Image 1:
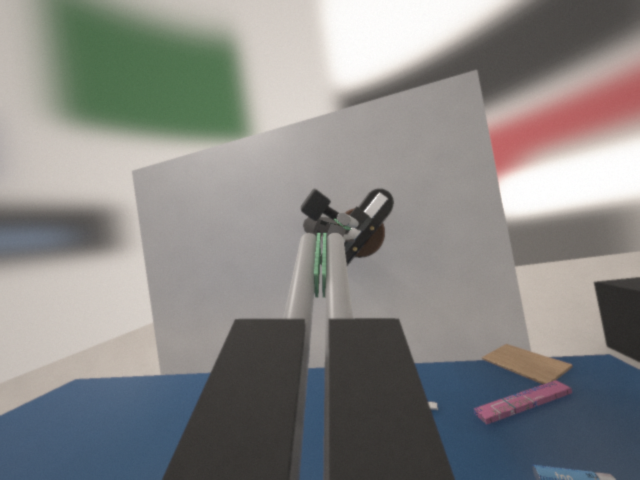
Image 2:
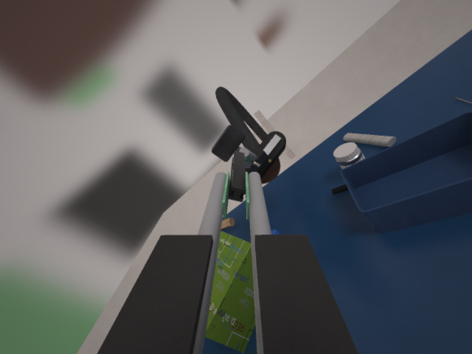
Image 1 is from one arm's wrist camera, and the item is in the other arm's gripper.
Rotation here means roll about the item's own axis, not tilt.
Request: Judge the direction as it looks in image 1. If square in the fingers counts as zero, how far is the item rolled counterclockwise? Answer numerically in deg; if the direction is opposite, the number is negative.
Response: 17
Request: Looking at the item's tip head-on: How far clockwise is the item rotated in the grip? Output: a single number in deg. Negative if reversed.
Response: -17
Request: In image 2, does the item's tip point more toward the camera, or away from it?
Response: away
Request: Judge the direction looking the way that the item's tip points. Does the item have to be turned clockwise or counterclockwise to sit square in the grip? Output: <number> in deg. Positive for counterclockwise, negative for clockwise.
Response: 17
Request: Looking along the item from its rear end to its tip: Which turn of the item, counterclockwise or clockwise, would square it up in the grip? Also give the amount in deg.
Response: 17 degrees counterclockwise
